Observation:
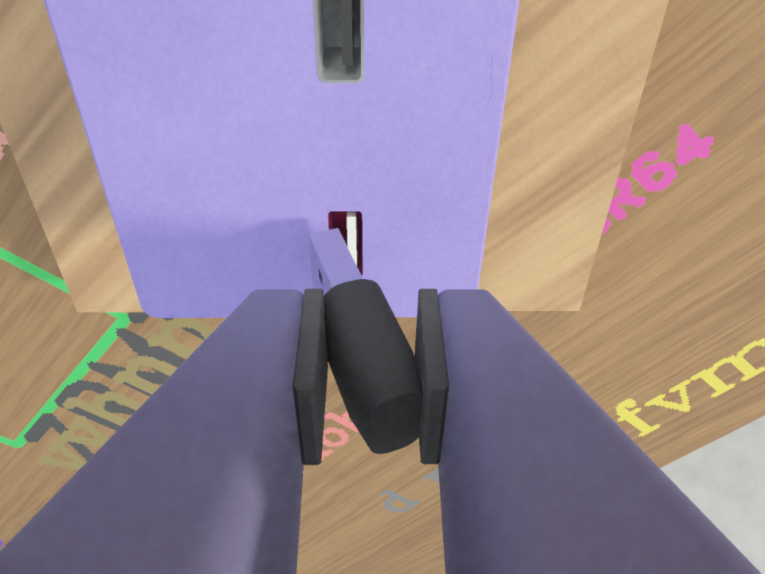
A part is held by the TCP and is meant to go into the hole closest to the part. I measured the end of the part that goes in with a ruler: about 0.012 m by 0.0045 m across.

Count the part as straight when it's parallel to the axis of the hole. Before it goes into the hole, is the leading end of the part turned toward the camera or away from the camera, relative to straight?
toward

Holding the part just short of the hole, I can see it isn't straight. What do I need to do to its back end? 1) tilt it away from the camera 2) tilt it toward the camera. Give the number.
2

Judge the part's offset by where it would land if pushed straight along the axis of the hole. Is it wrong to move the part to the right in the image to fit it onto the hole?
No

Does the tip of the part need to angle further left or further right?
Further right
